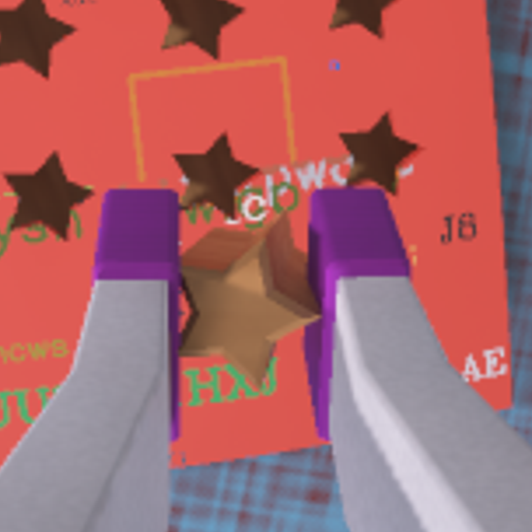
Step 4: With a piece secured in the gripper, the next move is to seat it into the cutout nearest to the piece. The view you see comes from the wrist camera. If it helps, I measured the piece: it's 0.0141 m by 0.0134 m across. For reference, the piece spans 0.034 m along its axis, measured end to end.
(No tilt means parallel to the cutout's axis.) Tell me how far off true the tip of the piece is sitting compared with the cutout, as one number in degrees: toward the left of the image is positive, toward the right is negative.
-15°
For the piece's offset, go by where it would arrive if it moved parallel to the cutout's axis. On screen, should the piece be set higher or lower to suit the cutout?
lower
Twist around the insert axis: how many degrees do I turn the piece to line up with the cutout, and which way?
8°, counterclockwise
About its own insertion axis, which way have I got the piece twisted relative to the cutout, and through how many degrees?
Clockwise, through 8 degrees.
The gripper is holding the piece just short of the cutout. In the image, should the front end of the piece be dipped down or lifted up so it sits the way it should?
up
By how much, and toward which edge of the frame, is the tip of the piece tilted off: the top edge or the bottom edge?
8° toward the bottom edge
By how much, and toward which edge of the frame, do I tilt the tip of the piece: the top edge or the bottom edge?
8° toward the top edge
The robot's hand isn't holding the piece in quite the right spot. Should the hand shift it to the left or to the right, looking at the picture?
It should shift it to the right.
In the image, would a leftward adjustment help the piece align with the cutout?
No
